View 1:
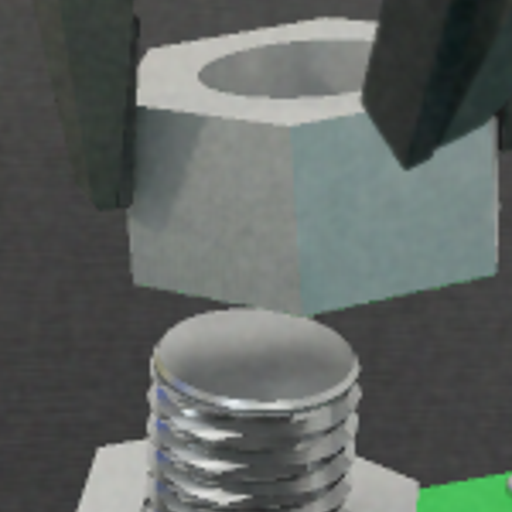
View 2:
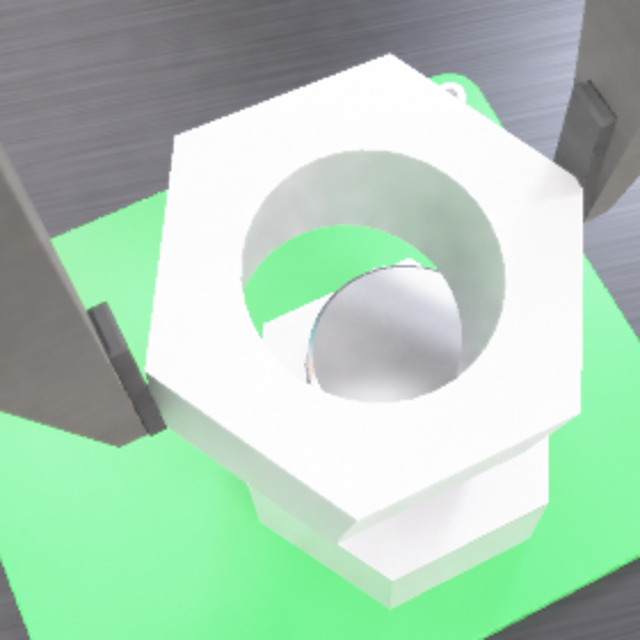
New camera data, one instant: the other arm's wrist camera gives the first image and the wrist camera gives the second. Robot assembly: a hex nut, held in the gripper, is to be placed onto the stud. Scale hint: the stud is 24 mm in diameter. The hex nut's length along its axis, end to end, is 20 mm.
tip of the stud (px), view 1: [256, 353]
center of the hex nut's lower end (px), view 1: [320, 246]
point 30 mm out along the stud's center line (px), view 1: [271, 105]
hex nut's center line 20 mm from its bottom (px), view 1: [309, 71]
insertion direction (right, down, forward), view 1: [-0.02, 0.90, 0.43]
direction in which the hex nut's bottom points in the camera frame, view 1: [0.09, 0.95, 0.31]
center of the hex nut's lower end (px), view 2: [349, 332]
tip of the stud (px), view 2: [406, 352]
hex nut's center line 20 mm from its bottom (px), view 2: [374, 273]
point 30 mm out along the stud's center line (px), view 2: [414, 235]
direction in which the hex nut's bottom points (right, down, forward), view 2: [-0.12, 0.31, 0.94]
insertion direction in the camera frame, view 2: [0.00, 0.42, 0.91]
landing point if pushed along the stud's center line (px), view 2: [351, 373]
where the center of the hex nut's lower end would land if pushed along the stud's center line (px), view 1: [313, 346]

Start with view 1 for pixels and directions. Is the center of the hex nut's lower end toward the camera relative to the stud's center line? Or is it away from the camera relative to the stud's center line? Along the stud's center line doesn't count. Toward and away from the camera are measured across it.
away

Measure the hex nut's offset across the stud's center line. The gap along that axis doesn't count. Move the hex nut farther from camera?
No

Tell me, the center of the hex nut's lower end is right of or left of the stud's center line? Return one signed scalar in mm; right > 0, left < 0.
+6.3

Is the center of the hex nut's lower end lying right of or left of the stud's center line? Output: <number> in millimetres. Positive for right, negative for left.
+6.3

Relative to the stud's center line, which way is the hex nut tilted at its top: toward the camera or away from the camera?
away

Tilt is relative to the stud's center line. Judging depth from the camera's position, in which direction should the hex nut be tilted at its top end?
Toward the camera's position

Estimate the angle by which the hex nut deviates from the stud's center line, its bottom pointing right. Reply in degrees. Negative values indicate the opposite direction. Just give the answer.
+7

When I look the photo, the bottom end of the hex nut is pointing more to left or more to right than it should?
right
